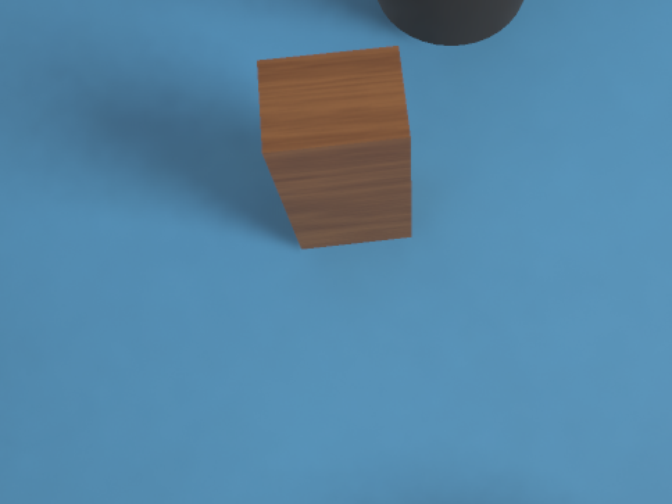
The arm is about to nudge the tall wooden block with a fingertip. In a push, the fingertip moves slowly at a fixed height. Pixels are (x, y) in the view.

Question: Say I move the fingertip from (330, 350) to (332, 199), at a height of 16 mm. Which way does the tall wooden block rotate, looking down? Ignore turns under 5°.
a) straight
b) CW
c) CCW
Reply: b

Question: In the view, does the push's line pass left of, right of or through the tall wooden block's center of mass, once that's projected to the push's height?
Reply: Left of it

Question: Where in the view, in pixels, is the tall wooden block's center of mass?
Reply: (344, 159)
